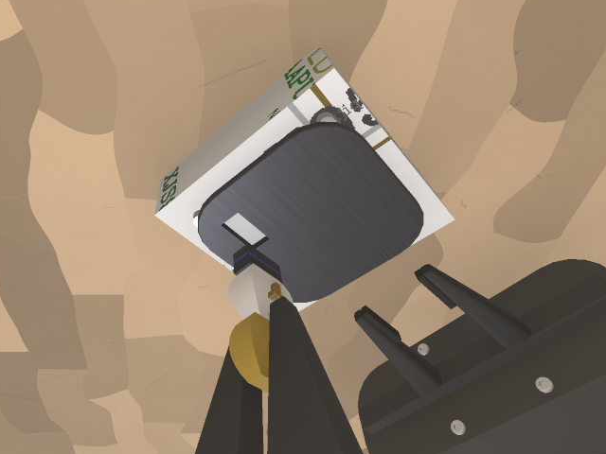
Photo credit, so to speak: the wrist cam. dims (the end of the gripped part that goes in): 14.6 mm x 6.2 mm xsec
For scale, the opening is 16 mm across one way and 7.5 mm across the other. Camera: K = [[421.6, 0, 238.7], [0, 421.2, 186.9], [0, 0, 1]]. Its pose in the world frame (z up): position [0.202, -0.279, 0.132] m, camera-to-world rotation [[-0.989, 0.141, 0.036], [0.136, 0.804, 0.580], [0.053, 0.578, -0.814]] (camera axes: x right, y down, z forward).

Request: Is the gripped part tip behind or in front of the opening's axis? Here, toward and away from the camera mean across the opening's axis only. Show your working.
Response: Tip at (256, 259), opening at (245, 232)
Gap along the axis ≈ 11.2 mm
Pushed straight in, it lands at (253, 235)
Its miss has a component of 3.8 px away from the viewer
Scale that way ≈ 2.25 px/mm
Offset = 3.8 / 2.25 = 1.7 mm
Answer: Behind
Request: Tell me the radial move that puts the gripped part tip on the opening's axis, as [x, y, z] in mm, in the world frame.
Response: [2.4, -1.8, 0.0]
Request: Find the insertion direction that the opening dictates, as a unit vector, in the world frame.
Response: [0.00, 0.00, -1.00]
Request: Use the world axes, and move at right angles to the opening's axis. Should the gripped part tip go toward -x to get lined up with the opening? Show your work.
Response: Move to the right ≈ -2.5 mm, along [-1.00, 0.04, 0.00]
Move away from the viewer ≈ -1.7 mm, along [0.04, 1.00, 0.00]
x: -2.5 × -1.0 + -1.7 × 0.04 = 2.4 mm
Answer: No
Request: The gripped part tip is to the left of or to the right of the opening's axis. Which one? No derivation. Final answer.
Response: Right
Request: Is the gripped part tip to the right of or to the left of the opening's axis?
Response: Right
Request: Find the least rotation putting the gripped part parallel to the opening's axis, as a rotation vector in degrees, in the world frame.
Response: [0, 0, 0]
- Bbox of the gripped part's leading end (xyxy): [234, 243, 278, 274]
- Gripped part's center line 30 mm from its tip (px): (266, 343)
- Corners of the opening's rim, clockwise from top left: (220, 225), (237, 212), (269, 238), (252, 250)
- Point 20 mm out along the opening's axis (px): (250, 277)
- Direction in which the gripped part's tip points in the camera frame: [-0.05, -0.58, 0.81]
